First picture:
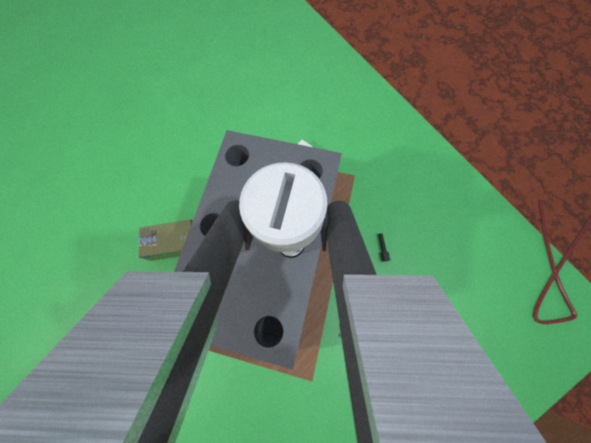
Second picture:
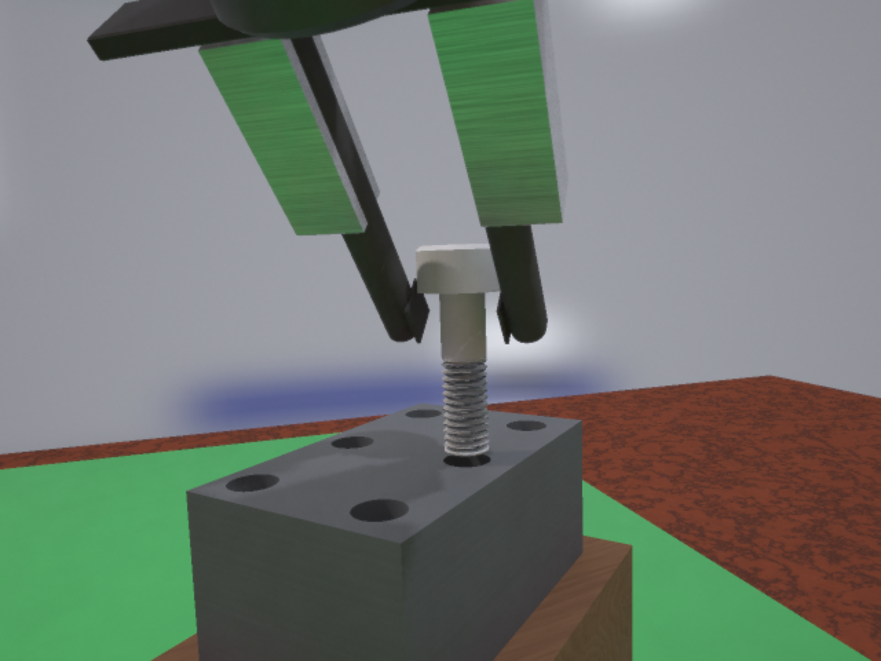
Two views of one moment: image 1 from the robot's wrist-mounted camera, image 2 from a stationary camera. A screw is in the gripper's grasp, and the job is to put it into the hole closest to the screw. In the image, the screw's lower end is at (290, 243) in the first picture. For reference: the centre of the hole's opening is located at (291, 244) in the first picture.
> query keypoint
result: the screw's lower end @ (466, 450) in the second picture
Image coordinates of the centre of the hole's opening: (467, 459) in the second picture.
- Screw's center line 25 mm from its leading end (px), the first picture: (288, 232)
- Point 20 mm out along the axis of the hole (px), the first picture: (289, 236)
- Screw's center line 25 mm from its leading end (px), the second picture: (464, 379)
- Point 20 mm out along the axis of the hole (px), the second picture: (465, 403)
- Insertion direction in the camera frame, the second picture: [0.03, 0.99, 0.11]
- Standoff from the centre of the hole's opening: 3 mm
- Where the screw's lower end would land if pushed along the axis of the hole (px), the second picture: (466, 459)
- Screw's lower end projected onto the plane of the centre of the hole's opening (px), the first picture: (291, 244)

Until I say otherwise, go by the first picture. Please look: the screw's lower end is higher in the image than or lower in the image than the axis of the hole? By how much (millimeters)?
0 mm
